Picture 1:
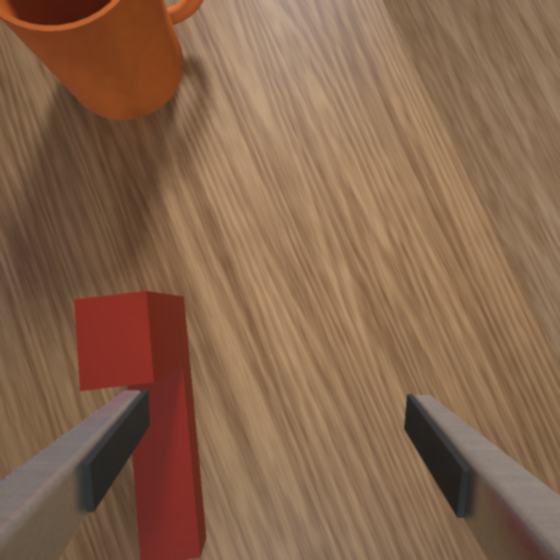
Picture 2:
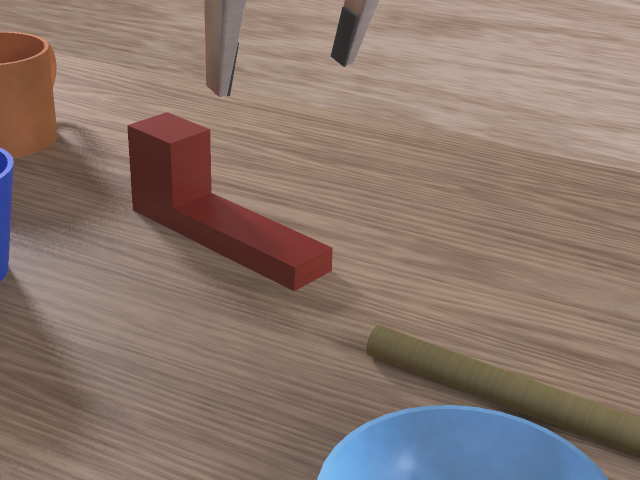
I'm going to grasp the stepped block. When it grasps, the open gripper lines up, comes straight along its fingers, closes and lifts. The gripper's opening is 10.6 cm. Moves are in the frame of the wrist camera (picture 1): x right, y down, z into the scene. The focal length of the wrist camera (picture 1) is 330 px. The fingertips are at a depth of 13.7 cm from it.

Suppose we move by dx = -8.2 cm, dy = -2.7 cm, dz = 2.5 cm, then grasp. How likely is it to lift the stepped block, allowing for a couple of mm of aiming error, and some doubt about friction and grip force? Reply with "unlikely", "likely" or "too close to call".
unlikely

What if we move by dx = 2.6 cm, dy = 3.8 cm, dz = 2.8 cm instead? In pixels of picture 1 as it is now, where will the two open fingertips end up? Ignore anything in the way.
[224, 462] and [436, 465]

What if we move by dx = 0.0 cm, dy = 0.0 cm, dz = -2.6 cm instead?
[118, 437] and [434, 442]

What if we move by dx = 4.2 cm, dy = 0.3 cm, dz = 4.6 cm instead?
[258, 381] and [449, 384]

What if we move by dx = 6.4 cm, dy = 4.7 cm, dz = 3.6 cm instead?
[298, 471] and [500, 474]
